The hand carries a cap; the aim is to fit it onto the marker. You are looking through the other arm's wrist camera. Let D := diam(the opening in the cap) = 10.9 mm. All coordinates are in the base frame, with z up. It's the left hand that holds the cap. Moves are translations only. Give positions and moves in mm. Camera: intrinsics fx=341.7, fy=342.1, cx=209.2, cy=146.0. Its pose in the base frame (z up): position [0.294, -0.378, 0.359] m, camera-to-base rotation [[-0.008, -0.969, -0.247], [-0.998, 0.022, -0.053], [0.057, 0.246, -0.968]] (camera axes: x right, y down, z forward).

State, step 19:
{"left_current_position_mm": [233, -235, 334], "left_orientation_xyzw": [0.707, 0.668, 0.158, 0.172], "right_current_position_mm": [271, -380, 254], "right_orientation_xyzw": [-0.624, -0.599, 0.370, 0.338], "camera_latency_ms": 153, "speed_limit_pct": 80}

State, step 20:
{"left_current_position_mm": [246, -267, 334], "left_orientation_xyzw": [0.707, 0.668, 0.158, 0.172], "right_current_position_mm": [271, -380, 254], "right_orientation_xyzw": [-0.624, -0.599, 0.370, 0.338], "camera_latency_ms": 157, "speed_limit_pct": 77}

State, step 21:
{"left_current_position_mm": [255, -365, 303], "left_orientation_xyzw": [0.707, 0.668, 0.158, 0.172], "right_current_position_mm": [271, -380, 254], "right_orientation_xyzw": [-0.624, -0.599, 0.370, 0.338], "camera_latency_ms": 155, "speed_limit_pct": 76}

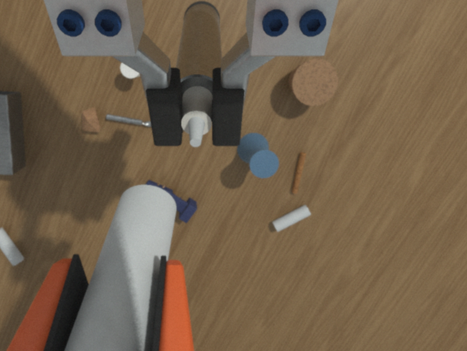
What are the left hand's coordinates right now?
[255, -365, 303]
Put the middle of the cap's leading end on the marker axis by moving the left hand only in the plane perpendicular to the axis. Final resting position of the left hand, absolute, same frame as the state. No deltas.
[257, -375, 304]
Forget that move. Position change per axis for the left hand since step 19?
[22, -130, -31]
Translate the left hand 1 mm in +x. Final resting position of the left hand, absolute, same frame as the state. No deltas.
[256, -365, 303]
